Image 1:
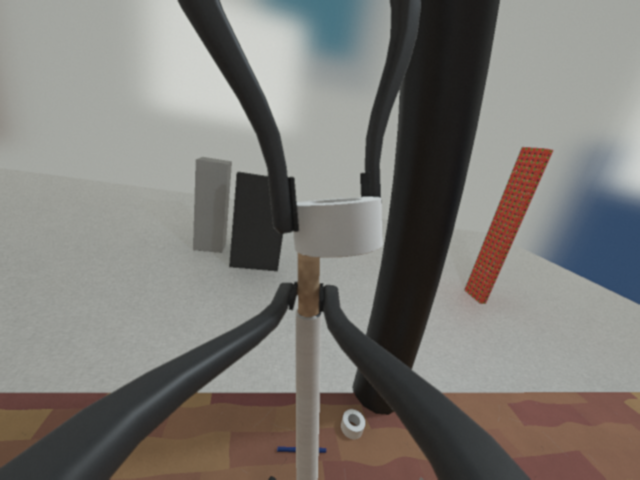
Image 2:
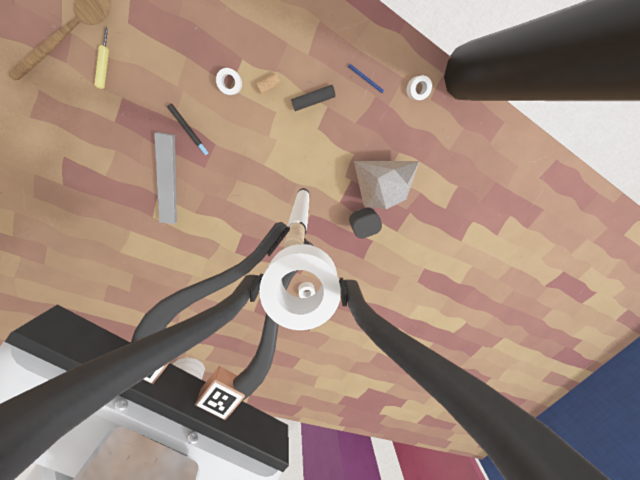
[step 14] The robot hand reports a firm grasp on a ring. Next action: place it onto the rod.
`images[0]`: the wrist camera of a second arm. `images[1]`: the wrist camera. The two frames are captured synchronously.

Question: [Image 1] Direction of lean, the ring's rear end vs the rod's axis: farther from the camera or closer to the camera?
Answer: Farther
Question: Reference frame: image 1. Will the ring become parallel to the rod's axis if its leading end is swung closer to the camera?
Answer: No
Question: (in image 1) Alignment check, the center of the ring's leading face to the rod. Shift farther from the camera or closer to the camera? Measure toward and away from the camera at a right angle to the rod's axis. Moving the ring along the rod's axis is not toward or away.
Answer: Farther
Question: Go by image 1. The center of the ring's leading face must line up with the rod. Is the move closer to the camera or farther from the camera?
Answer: Farther
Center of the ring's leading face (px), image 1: [338, 246]
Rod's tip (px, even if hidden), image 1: [308, 247]
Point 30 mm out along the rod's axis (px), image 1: [309, 157]
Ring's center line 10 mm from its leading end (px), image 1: [336, 214]
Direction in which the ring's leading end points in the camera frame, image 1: [0.07, 0.98, 0.17]
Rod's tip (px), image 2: [292, 249]
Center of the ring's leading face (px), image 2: [302, 278]
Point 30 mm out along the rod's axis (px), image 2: [285, 287]
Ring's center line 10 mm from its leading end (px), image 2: [300, 287]
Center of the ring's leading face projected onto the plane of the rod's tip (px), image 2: [302, 274]
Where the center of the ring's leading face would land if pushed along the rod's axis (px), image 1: [337, 255]
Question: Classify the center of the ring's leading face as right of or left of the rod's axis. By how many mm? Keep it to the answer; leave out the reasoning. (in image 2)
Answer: 5.0 mm right
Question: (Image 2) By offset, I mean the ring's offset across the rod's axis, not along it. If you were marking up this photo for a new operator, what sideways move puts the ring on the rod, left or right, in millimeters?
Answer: Left, 5.0 mm
